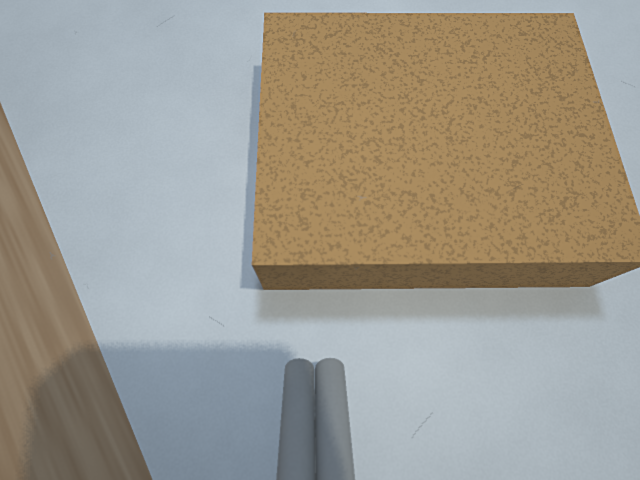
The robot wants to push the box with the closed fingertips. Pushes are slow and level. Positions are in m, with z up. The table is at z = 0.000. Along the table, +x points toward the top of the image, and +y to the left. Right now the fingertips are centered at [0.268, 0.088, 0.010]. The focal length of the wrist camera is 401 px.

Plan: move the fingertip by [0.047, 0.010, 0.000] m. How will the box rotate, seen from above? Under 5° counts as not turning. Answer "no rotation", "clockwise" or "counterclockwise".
clockwise
